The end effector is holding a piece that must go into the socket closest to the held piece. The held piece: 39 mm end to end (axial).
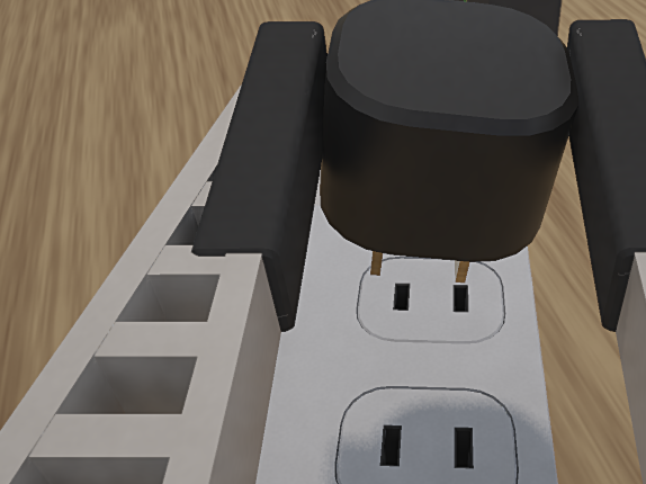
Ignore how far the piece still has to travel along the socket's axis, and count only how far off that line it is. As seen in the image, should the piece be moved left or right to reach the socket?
Right
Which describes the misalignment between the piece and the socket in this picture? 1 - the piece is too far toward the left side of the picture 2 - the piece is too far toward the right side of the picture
1
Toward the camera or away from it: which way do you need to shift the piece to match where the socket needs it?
Toward
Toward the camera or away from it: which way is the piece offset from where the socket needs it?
Away
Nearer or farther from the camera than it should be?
farther
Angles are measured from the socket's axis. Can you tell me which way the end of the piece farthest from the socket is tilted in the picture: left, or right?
Right
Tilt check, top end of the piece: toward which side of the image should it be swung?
Left
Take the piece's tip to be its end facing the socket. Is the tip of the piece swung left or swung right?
It's swung left.
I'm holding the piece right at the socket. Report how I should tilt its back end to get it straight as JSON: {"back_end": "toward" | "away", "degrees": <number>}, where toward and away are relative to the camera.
{"back_end": "away", "degrees": 8}
